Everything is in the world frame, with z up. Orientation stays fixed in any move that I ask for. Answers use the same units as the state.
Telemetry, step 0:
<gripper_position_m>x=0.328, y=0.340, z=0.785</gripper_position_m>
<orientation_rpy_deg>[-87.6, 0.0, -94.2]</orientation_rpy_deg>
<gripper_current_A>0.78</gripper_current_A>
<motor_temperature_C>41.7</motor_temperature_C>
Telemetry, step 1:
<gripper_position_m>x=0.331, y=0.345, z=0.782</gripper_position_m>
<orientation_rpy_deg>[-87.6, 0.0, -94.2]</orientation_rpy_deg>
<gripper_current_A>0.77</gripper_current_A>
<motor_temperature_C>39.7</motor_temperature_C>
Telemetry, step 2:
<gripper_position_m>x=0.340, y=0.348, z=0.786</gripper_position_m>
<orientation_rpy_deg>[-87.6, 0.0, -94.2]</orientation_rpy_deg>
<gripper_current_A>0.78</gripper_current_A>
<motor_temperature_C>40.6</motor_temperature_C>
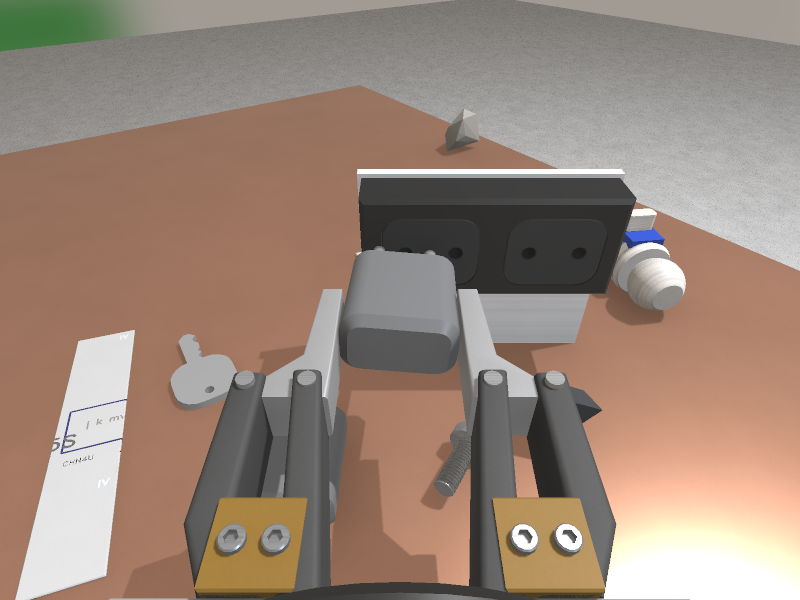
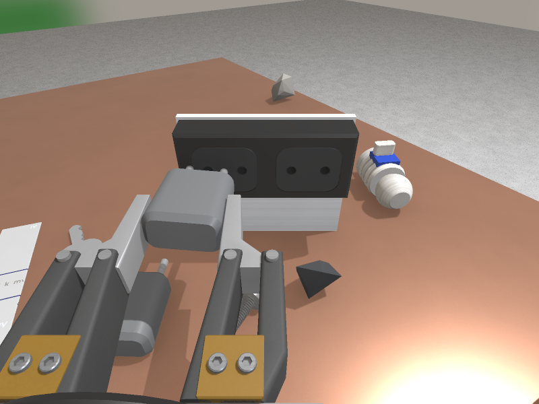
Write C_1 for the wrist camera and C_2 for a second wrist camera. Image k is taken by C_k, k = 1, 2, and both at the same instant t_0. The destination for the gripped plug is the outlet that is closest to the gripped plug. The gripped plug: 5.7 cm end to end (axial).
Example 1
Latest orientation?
[-87.6, 0.0, -94.2]
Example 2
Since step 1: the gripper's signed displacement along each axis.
x=0.009, y=0.003, z=0.004
